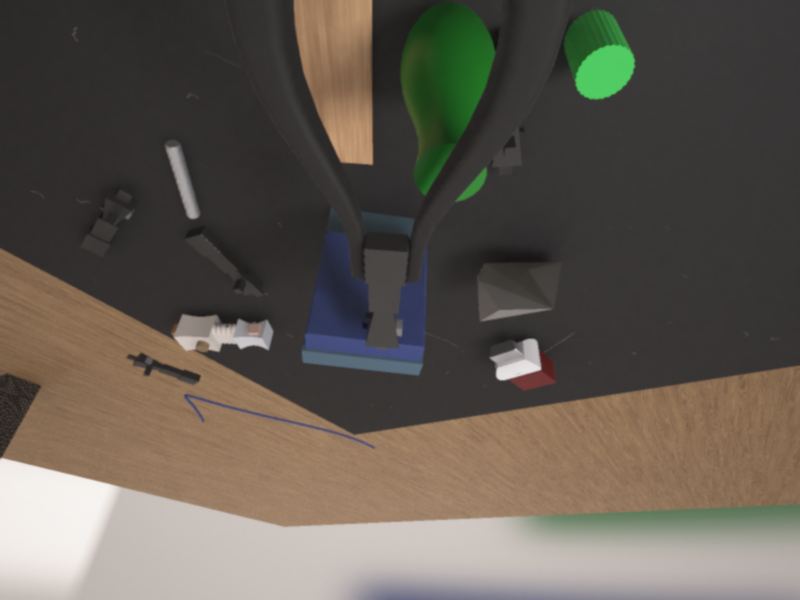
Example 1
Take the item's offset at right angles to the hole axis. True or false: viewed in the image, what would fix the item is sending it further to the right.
False

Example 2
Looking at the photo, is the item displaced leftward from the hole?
No

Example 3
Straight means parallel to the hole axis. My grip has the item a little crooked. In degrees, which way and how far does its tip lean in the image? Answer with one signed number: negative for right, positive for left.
-5°

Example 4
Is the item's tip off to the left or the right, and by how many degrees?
The right, 5°

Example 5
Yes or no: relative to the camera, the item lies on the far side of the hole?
No

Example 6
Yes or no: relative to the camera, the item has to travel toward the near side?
No

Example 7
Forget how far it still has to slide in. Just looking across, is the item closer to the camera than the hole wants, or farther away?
closer
